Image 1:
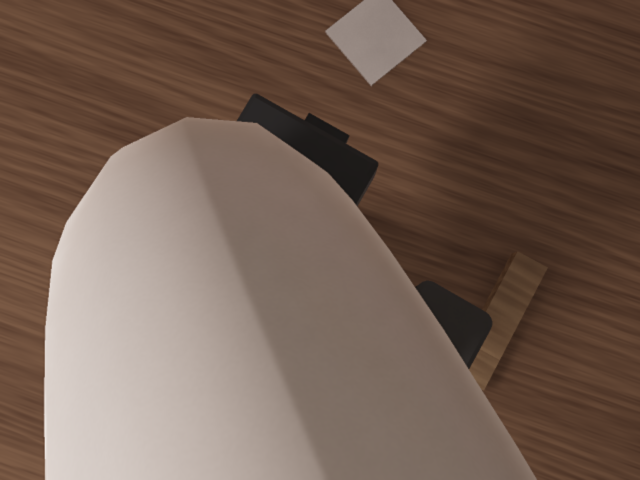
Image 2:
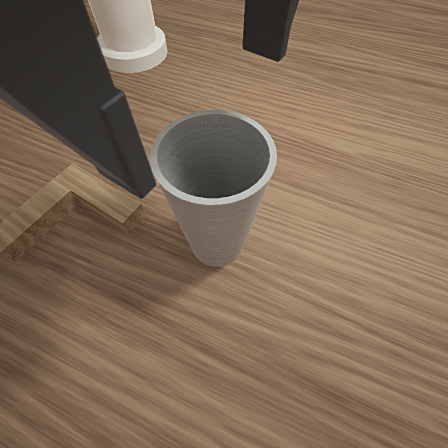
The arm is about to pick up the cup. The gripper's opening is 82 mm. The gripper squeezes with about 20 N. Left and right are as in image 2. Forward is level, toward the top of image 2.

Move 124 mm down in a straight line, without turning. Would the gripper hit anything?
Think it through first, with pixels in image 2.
Path of the gripper's tip: [207, 104] to [215, 240]
Height above the table: 137 mm to 13 mm
After 109 mm, the body of the gripper hits the cup at [183, 200].
Answer: Yes.
